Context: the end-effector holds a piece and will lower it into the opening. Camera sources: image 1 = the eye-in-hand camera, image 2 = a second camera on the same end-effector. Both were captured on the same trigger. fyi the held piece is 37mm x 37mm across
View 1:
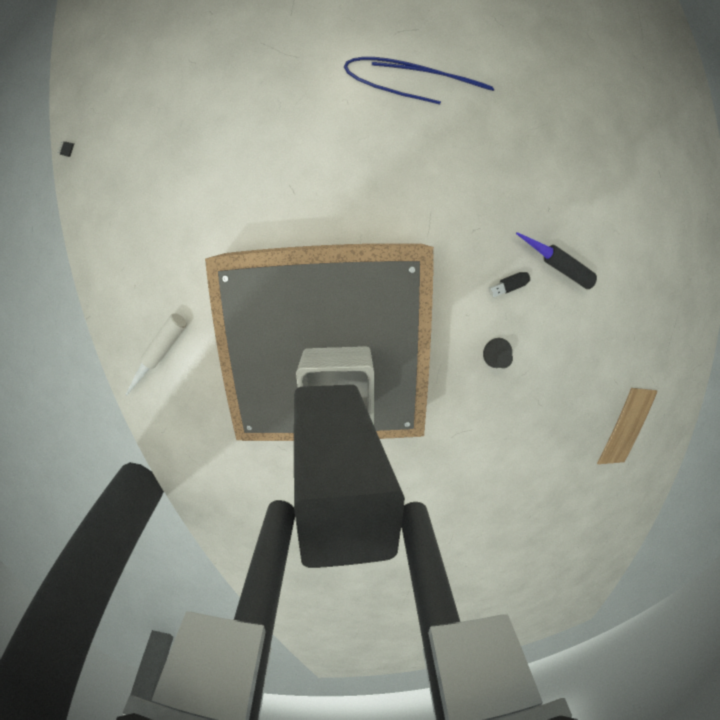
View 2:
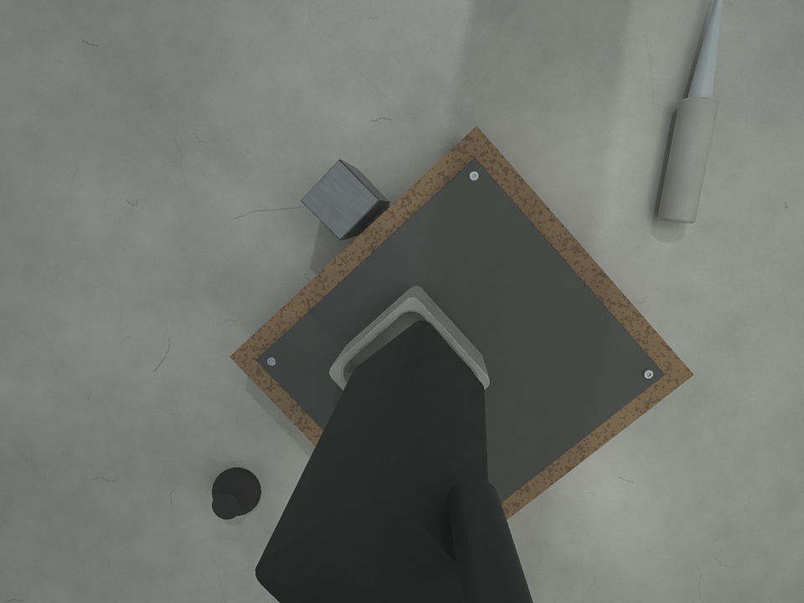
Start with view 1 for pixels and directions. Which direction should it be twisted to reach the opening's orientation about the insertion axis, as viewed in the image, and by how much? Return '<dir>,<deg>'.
counterclockwise,3
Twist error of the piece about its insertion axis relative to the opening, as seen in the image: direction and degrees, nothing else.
clockwise 3°
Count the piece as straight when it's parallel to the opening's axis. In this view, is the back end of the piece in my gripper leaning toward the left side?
No
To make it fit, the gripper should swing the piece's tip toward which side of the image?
Right
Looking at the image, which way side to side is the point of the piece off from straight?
Left
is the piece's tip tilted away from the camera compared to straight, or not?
yes
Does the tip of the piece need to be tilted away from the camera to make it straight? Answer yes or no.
no
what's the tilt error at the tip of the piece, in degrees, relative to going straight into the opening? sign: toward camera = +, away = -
-5°
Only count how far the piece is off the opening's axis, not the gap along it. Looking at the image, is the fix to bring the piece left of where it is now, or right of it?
The fix is to bring it right.
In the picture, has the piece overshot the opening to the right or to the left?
It has overshot to the left.
